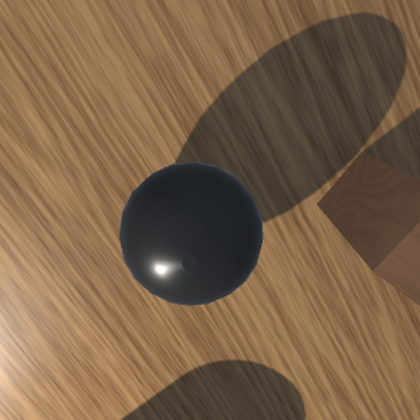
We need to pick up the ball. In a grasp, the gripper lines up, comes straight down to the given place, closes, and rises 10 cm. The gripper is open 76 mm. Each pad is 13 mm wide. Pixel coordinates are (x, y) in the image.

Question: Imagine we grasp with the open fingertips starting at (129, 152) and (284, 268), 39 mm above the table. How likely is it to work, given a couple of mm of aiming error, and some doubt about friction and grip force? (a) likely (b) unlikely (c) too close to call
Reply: c
